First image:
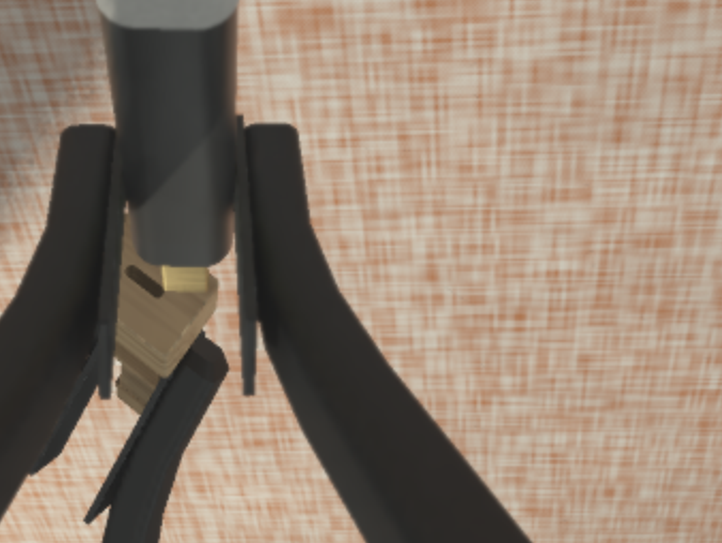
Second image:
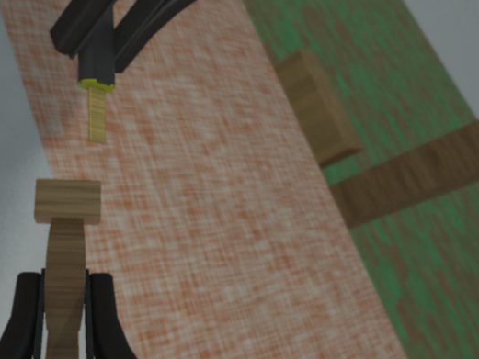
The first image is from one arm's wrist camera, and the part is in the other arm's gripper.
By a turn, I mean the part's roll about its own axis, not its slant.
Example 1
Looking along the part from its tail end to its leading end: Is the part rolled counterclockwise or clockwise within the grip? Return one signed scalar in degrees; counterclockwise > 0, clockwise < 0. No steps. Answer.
0.0
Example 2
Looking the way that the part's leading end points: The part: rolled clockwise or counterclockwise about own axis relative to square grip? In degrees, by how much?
0.0°
